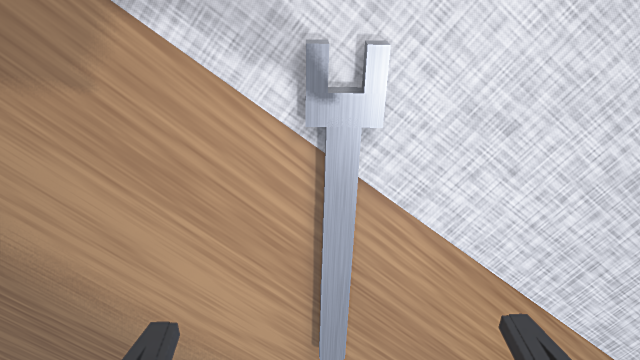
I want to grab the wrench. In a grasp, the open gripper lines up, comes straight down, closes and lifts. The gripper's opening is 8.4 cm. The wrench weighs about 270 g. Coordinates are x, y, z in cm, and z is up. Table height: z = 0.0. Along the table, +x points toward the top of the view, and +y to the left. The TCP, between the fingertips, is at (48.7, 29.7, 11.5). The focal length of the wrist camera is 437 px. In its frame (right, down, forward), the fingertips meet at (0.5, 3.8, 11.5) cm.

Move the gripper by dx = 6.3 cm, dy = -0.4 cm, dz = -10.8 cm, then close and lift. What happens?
The fingers miss it, and close on air.

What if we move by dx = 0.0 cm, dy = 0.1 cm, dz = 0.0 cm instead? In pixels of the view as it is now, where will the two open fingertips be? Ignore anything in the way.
(174, 327) and (494, 320)

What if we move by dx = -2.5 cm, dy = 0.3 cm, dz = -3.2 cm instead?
(206, 309) and (443, 304)

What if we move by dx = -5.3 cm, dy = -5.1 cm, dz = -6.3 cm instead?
(348, 302) and (534, 298)

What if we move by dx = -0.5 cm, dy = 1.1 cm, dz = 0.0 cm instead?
(139, 343) and (453, 336)
